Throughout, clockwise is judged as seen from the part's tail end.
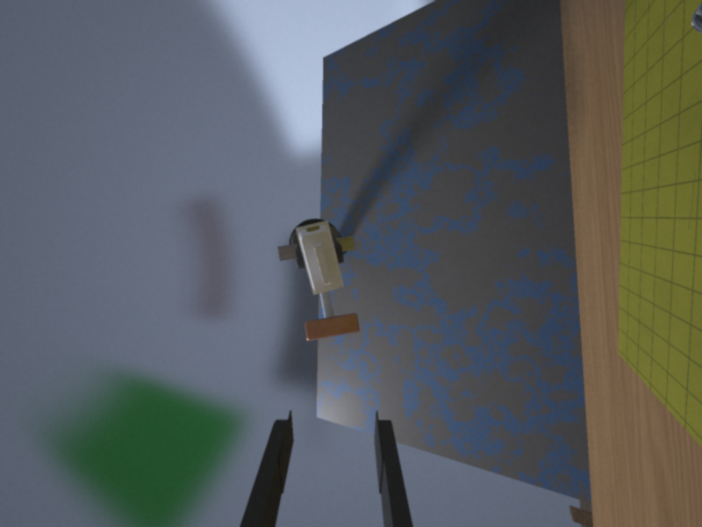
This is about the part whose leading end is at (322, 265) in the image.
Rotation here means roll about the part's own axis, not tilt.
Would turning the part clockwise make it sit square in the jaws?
No
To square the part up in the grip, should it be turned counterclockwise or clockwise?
Counterclockwise
